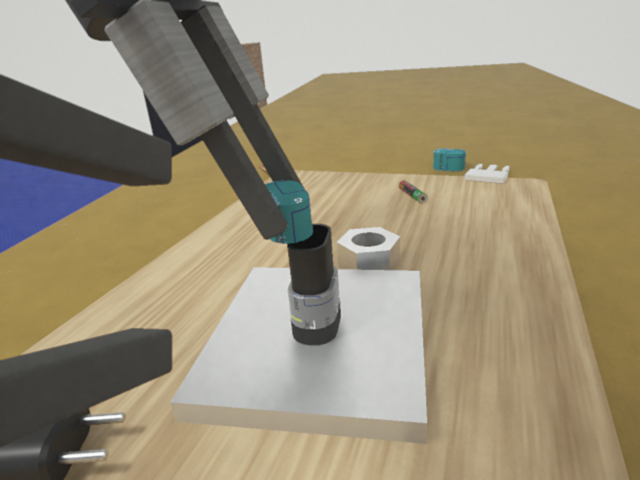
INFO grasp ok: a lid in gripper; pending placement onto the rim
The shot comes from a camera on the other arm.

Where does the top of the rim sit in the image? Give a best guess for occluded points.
[309, 236]

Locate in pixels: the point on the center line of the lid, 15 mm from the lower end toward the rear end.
[283, 201]

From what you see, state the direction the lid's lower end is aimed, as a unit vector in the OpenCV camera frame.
[0.08, 0.89, 0.45]

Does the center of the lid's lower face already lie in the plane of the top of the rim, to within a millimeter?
Yes

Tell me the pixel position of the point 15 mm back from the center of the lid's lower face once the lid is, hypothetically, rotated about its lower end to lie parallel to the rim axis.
[283, 200]

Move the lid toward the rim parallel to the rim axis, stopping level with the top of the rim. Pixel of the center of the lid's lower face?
[286, 229]

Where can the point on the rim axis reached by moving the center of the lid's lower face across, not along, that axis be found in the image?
[309, 235]

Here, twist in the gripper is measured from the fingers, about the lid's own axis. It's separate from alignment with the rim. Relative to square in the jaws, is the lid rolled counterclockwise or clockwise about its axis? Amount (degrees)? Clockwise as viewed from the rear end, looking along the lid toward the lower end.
Counterclockwise, 28 degrees

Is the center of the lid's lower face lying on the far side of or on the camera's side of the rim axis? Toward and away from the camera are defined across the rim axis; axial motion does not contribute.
Far side

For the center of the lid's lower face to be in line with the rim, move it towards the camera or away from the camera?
Towards

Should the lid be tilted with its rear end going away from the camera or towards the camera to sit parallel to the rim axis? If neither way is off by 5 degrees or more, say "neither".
neither

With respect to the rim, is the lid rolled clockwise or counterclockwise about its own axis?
Counterclockwise
